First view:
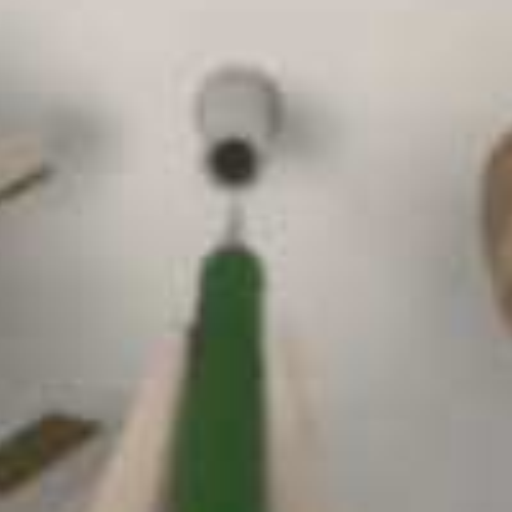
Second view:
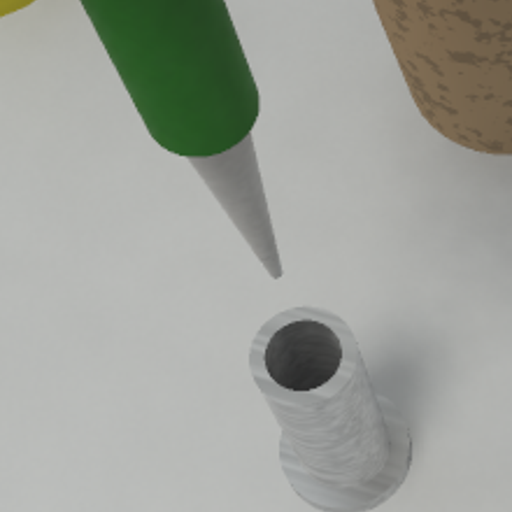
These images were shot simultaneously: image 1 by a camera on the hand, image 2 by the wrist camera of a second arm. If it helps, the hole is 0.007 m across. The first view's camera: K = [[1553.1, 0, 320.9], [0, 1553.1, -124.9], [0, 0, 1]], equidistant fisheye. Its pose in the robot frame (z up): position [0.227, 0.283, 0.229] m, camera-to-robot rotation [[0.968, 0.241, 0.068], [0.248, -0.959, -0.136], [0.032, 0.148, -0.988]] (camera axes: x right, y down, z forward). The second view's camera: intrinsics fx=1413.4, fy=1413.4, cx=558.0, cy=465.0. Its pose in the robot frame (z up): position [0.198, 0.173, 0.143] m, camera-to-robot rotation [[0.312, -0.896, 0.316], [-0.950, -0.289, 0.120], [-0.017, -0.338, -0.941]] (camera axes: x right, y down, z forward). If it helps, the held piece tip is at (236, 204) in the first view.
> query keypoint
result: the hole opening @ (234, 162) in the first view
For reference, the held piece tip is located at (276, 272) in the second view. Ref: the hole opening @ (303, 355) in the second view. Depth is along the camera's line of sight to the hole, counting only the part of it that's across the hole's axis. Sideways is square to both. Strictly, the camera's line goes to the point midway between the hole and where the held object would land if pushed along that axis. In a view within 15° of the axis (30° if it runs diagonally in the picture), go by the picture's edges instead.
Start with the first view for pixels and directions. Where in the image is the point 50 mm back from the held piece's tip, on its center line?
(226, 379)

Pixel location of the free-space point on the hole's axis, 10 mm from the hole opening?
(233, 186)

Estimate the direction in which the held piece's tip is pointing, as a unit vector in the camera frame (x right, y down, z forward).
[-0.03, -0.14, 0.99]

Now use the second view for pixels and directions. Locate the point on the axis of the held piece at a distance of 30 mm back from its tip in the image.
(173, 42)

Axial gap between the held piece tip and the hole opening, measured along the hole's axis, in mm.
15.1 mm

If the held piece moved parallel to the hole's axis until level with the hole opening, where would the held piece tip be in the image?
(310, 350)

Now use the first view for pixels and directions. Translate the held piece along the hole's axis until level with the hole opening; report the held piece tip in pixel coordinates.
(238, 166)
